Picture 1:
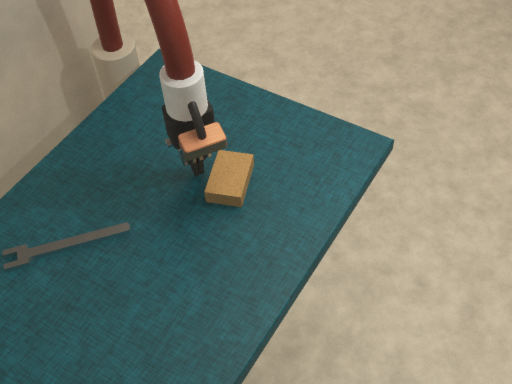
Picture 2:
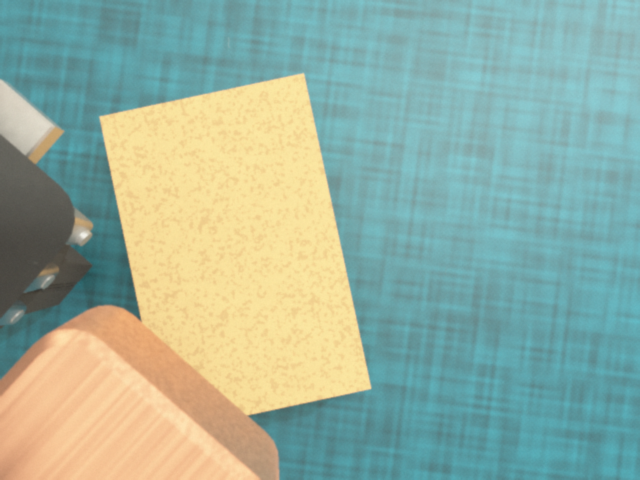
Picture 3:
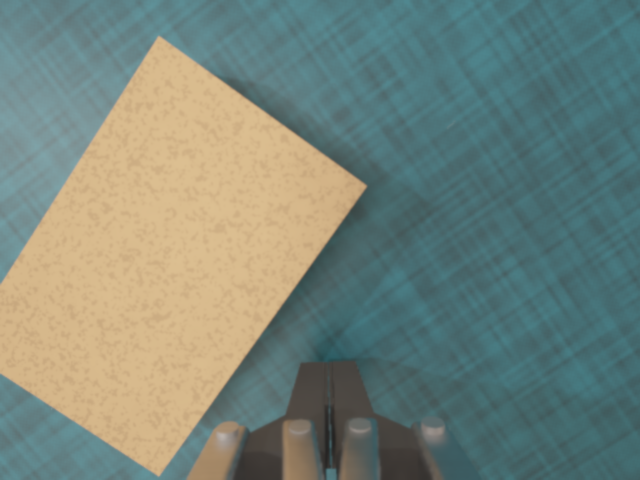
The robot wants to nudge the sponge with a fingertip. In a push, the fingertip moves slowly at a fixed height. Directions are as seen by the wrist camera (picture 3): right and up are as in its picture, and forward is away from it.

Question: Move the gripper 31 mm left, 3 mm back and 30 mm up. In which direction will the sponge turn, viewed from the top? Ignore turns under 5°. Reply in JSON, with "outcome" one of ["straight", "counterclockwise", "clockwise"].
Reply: {"outcome": "straight"}
